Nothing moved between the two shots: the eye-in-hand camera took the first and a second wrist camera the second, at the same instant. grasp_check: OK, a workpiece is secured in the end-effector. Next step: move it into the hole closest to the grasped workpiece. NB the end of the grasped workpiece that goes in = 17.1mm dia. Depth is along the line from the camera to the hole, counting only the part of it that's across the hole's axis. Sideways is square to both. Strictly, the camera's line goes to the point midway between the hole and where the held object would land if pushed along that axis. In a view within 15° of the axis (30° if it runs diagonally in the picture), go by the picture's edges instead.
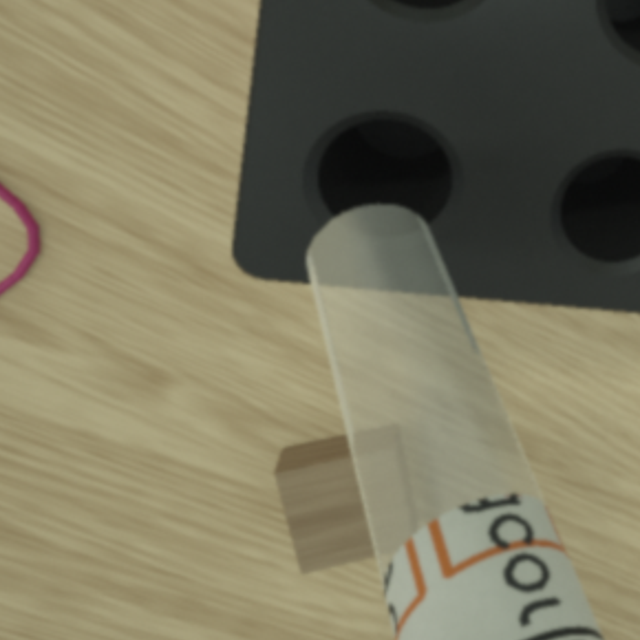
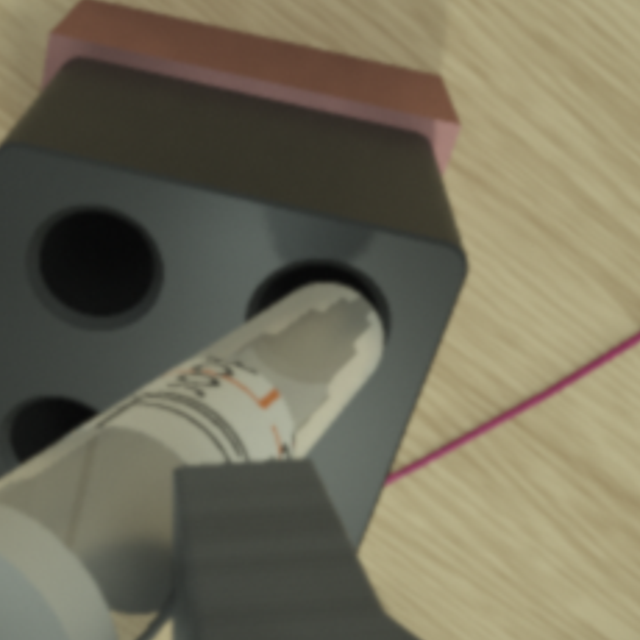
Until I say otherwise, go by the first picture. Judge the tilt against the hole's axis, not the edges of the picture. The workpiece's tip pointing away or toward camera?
toward

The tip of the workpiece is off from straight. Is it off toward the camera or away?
toward

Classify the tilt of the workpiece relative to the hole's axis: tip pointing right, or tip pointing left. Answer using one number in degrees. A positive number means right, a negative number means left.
-19

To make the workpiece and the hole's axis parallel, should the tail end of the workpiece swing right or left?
left

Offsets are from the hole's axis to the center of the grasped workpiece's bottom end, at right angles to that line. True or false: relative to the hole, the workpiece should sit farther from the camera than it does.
False
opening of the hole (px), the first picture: [385, 183]
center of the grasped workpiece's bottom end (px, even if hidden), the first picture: [370, 248]
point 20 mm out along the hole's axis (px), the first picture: [372, 228]
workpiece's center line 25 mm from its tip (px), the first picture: [408, 365]
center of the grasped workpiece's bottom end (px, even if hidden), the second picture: [328, 336]
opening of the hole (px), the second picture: [317, 323]
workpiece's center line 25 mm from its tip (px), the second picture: [285, 374]
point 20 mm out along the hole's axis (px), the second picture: [317, 385]
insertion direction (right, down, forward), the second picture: [0.17, -0.46, 0.87]
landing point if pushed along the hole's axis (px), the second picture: [326, 295]
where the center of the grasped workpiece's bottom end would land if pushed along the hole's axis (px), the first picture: [379, 214]

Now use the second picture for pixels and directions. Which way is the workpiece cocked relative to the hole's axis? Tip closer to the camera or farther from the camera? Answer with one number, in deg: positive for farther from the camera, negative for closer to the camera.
17

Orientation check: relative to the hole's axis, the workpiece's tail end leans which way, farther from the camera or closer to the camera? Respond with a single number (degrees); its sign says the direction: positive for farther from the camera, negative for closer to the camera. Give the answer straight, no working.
-17
